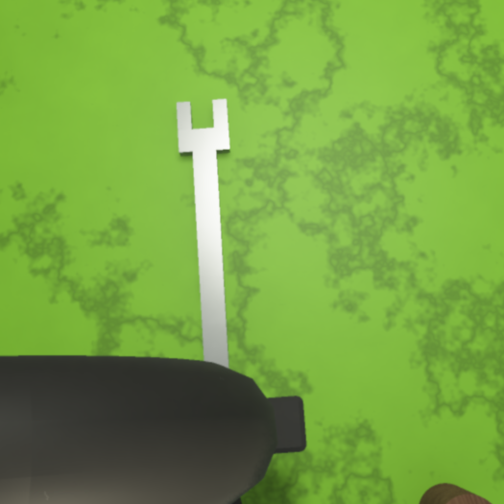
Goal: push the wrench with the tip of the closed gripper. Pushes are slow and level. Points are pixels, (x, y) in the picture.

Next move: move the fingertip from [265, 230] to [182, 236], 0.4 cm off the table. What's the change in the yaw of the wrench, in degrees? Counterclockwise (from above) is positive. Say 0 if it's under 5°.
-19
